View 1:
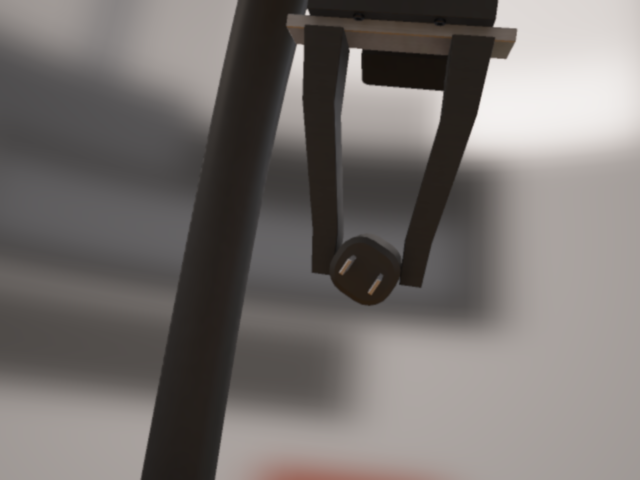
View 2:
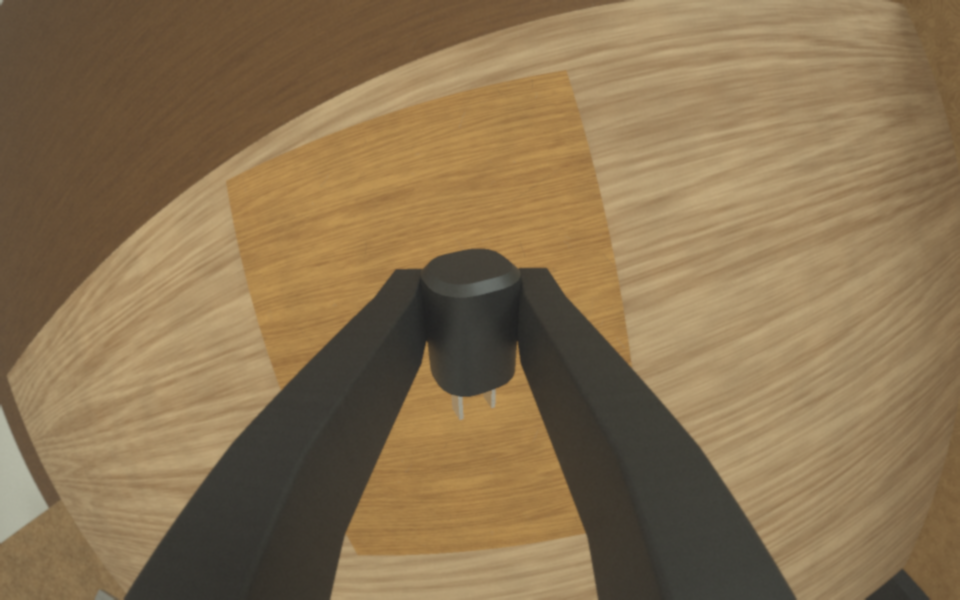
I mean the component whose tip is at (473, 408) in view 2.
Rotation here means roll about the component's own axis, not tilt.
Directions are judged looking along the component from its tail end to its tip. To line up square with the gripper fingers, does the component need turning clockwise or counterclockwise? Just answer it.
clockwise

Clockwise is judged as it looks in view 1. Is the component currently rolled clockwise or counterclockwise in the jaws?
clockwise

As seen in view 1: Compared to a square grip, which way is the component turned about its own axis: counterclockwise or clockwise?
clockwise
